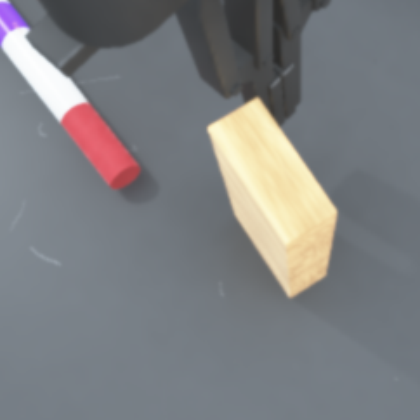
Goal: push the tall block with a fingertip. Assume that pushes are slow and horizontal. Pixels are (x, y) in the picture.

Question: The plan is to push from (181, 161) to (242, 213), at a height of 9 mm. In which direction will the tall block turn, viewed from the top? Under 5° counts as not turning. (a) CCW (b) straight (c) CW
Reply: b
